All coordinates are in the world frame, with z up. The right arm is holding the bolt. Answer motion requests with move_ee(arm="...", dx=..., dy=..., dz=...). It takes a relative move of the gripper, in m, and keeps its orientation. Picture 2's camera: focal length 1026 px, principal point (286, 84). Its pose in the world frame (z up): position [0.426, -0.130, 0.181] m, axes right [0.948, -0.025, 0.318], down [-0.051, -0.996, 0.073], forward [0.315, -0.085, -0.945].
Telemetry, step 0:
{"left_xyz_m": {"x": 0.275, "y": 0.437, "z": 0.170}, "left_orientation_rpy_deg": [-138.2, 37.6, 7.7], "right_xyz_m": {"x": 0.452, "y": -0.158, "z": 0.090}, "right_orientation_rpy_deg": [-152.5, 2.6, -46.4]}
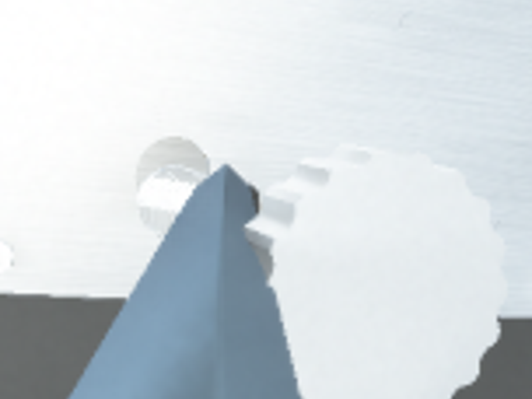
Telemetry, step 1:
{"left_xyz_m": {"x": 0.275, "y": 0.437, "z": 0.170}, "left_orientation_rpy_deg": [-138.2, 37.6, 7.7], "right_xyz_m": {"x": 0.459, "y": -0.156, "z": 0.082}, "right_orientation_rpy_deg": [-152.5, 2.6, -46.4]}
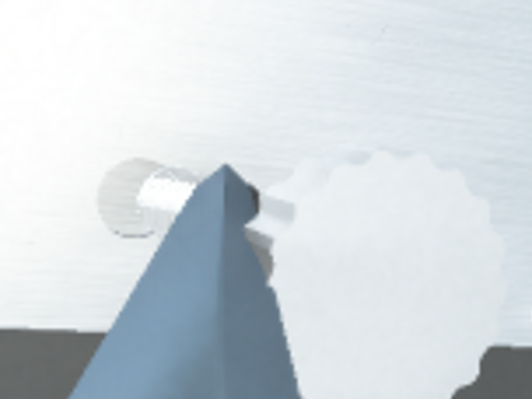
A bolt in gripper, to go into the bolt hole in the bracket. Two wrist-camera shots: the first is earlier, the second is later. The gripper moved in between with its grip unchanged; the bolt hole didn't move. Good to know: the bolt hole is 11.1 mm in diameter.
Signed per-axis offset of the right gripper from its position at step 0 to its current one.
{"x": 0.007, "y": 0.002, "z": -0.008}
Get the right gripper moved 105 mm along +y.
move_ee(arm="right", dx=0.000, dy=0.105, dz=0.000)
